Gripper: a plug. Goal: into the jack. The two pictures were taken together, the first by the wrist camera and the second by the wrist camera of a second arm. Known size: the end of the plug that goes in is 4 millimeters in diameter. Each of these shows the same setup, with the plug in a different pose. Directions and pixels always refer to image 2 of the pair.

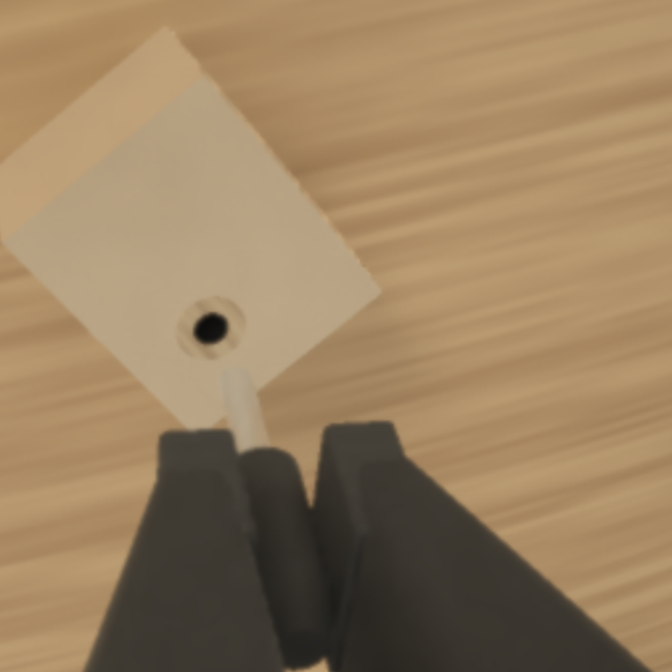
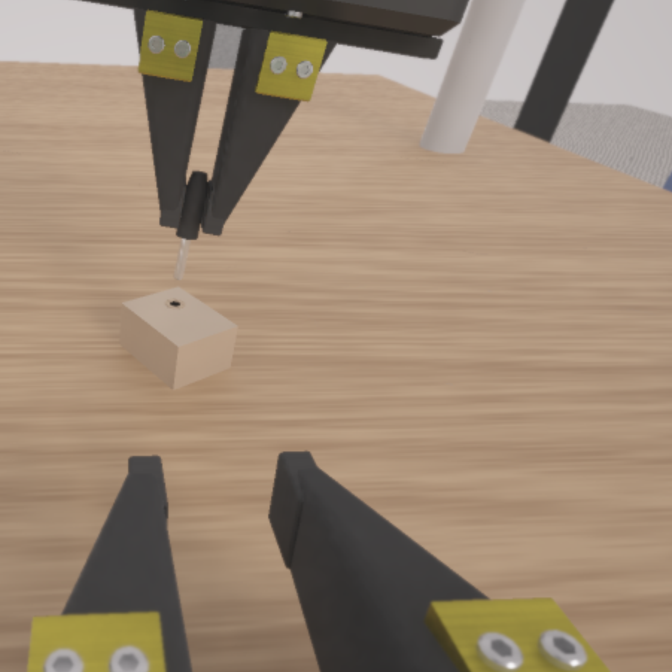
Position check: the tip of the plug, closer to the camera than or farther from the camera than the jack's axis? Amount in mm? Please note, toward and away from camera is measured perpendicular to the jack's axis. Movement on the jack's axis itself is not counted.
0.0 mm

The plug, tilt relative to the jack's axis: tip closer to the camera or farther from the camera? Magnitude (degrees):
Closer, 6°

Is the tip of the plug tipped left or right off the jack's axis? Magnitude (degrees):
Left, 5°

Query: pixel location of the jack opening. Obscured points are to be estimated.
(174, 303)

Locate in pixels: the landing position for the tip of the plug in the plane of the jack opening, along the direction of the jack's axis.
(174, 304)

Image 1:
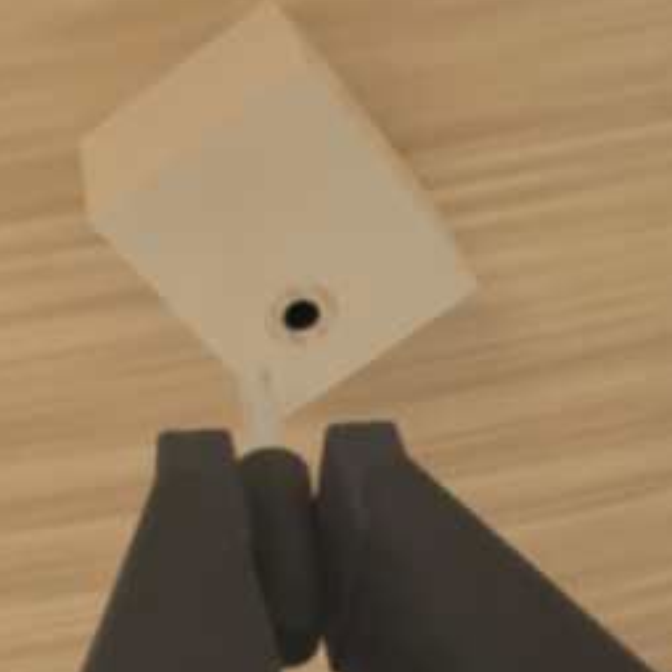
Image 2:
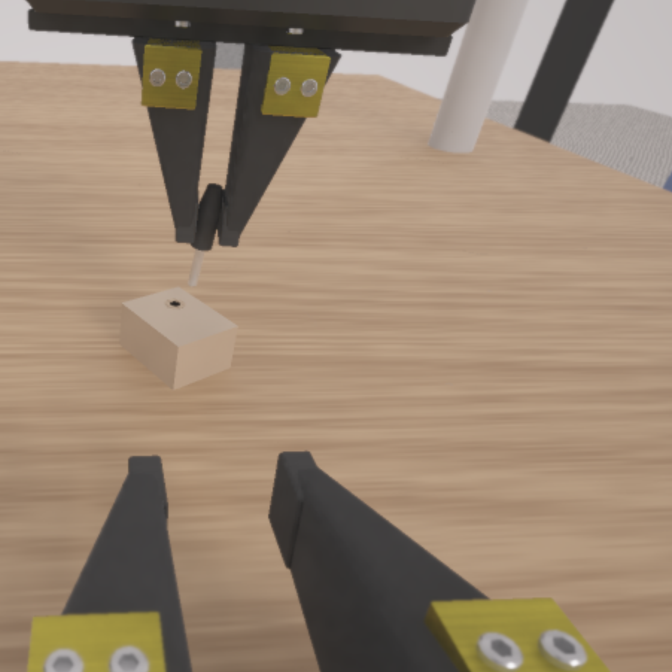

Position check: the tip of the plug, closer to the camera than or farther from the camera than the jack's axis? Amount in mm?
Farther, 4.4 mm

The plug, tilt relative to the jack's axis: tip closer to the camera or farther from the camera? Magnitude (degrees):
Farther, 1°

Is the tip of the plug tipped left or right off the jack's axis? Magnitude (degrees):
Left, 5°

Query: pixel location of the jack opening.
(174, 303)

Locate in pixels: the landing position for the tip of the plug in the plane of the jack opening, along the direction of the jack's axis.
(190, 300)

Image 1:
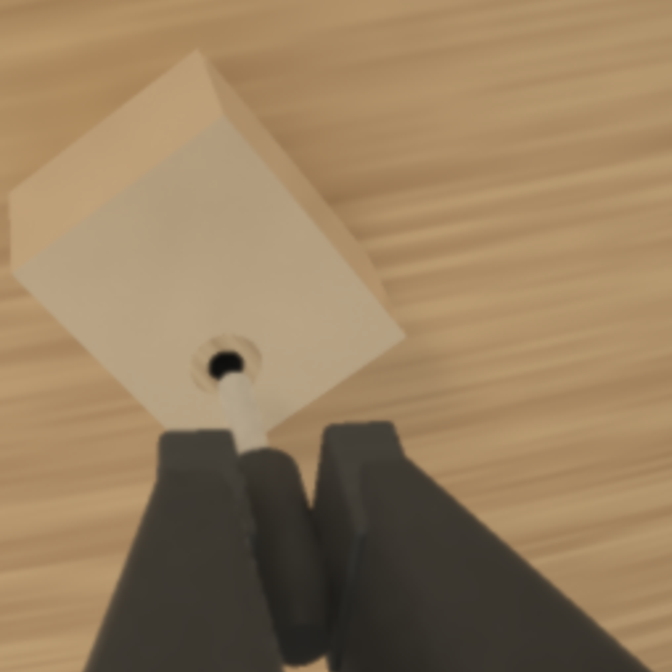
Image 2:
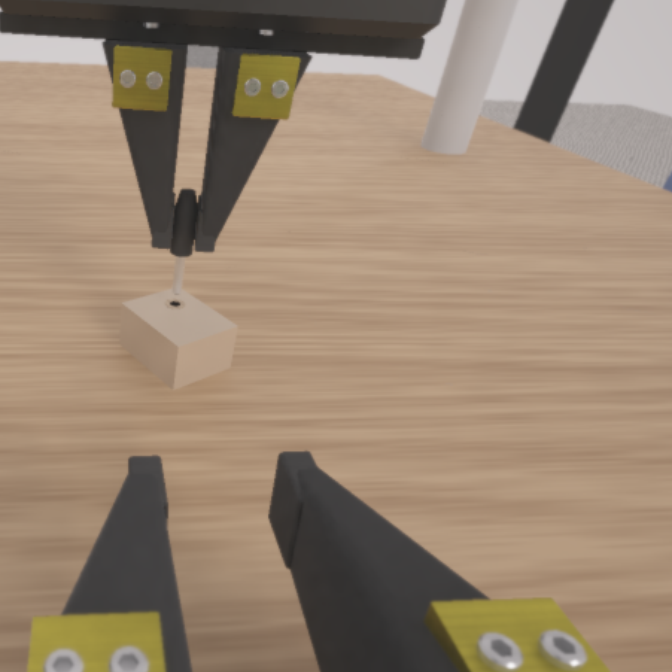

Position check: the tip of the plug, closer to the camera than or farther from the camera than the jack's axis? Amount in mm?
Closer, 1.6 mm

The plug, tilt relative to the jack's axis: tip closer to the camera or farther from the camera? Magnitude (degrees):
0°

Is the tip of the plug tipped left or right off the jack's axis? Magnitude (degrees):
0°

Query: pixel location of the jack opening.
(174, 303)

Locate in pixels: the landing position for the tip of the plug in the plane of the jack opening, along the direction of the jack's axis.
(175, 305)

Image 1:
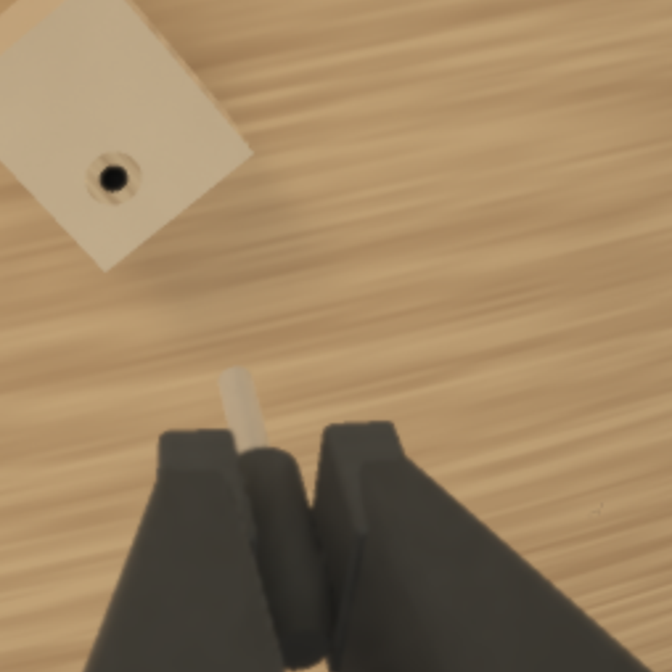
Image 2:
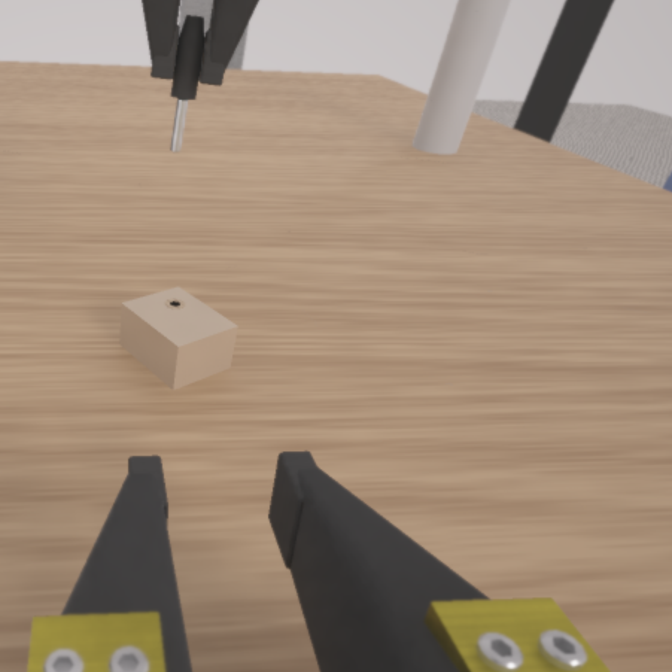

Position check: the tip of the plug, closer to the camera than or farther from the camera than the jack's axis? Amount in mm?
Farther, 1.0 mm

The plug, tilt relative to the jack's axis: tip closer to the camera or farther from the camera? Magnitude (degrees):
Closer, 7°

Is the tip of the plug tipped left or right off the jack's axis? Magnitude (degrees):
Left, 3°

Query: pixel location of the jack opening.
(174, 303)

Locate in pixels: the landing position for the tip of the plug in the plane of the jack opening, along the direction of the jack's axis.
(160, 301)

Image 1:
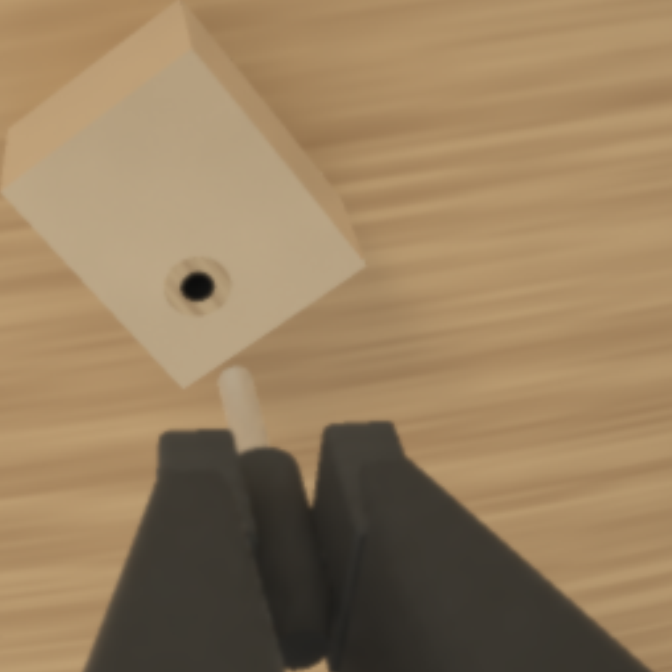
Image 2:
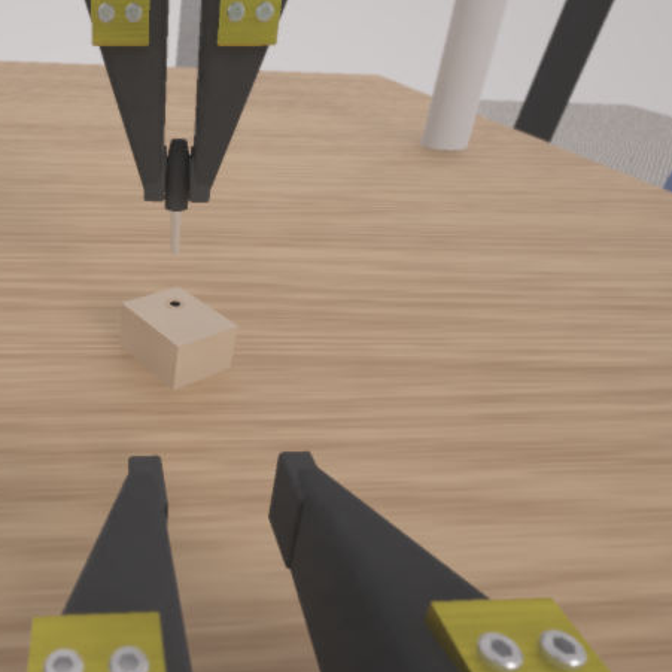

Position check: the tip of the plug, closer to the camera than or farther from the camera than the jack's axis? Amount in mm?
Closer, 1.0 mm

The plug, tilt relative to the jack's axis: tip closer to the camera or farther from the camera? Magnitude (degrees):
Closer, 4°

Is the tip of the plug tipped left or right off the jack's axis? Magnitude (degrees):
Right, 4°

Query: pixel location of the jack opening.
(174, 303)

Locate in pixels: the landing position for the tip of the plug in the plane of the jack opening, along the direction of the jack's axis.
(168, 304)
